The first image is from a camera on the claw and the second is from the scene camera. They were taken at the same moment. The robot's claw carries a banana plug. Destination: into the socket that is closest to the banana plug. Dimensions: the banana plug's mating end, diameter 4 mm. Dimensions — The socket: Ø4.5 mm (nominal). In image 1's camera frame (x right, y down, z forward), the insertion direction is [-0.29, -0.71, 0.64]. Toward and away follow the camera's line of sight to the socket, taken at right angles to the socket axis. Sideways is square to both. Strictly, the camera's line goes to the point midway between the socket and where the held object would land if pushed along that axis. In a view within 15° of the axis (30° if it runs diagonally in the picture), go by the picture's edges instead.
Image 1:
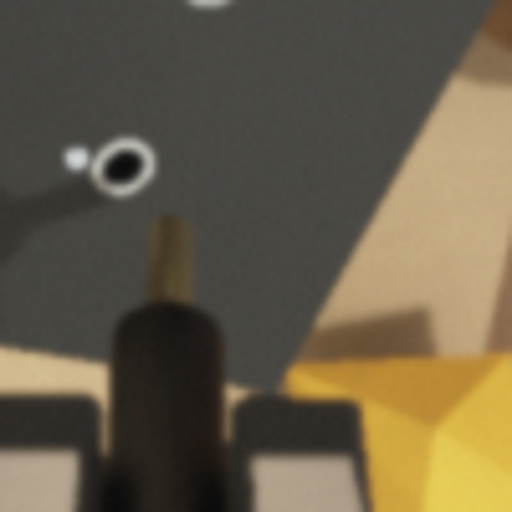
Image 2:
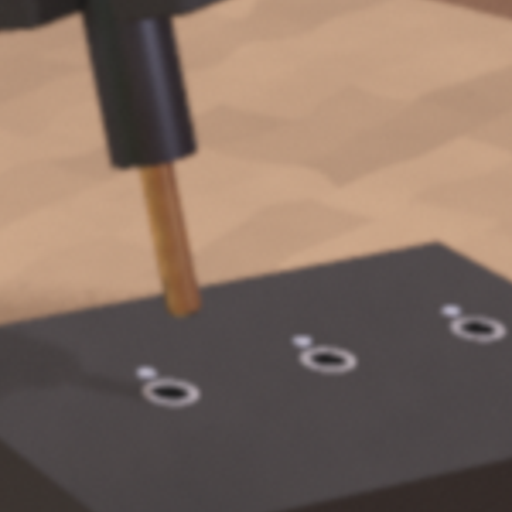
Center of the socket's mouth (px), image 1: (123, 167)
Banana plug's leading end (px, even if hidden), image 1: (170, 228)
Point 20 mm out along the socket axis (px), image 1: (180, 283)
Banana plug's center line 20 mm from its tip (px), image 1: (167, 360)
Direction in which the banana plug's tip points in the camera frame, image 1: [0.00, -0.73, 0.68]
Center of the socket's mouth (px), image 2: (170, 392)
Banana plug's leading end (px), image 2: (185, 313)
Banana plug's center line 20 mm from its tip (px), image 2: (151, 141)
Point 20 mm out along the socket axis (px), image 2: (179, 228)
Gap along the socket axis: 10.4 mm
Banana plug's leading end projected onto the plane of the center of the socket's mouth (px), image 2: (180, 399)
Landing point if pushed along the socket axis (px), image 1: (140, 170)
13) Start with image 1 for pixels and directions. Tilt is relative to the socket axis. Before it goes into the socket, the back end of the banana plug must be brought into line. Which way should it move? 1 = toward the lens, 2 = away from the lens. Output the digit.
2
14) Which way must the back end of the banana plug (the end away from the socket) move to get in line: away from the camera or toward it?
Away from the camera
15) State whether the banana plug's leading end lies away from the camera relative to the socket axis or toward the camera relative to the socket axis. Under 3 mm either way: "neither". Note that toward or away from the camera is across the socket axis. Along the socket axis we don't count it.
neither
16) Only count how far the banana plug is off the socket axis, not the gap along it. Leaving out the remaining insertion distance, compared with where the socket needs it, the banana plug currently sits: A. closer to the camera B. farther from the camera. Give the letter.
B
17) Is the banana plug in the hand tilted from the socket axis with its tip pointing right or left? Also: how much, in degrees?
15 deg right
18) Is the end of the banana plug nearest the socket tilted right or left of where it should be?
right
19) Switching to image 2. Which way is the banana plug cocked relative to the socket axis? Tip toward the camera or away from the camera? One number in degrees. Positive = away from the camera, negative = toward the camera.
-9
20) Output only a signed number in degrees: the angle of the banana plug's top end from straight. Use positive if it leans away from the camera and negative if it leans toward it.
9
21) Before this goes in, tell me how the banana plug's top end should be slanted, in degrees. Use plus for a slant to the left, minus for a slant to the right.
-14°
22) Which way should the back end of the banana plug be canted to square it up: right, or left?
It should be canted right.
